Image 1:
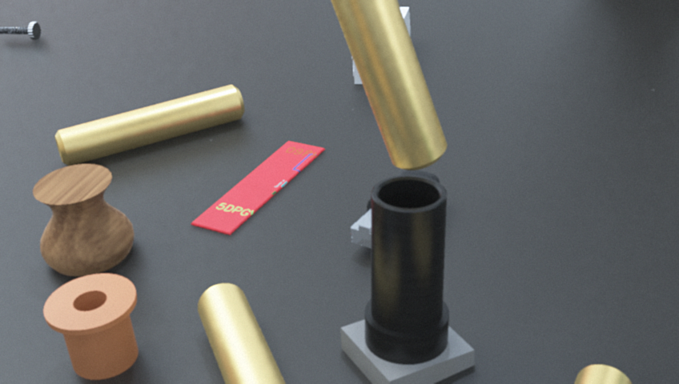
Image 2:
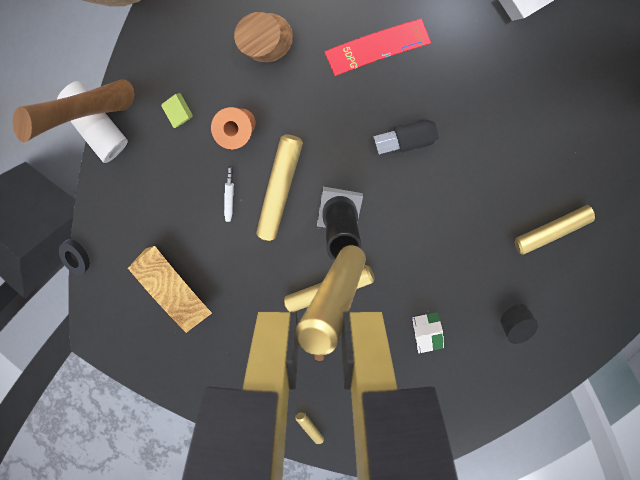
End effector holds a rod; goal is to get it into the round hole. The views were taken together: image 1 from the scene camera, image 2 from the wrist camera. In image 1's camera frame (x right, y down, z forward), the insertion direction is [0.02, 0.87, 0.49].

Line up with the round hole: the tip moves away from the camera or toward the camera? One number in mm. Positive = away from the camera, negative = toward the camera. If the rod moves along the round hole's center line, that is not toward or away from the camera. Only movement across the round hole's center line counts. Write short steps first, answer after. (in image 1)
Image 1: tip at (421, 158), round hole at (408, 192)
Image 2: tip at (352, 257), round hole at (344, 248)
Let g be the gap along the axis, d the offset away from image 1's camera, and s the offset to the right in image 1
s ≈ 3.3 mm
In image 1 it looks 9.3 mm out along the axis: 0.87 g + 0.49 d = 9.3
In image 2 it looks 5.6 mm out along the axis: 0.54 g - 0.56 d + 0.63 s = 5.6
Solving: g = 9.2 mm, d = 2.6 mm
Answer: -2.6
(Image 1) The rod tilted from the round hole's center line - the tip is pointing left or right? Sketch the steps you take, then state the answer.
Tip at (421, 158)
30 mm back along its center line: (387, 63)
If it were straight, that would be at (423, 57)
The difference has a component of 36.7 px left
At about 3.8 px/mm, that's 36.7 / 3.8 = 9.7 mm
Its tail end leans asin(9.7 / 30) = 19° that way, so its tip points right
Answer: right
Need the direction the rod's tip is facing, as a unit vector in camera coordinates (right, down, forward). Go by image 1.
[0.34, 0.83, 0.45]
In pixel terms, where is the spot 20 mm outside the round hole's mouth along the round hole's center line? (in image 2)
(346, 268)
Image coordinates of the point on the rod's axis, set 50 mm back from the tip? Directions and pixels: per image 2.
(334, 298)
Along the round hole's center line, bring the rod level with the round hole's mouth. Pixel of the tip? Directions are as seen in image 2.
(351, 248)
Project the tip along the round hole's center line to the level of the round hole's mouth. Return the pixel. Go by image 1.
(420, 187)
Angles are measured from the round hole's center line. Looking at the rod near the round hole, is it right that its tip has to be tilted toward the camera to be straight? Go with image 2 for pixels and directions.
Yes
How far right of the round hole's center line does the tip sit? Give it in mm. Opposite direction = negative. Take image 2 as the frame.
4.2
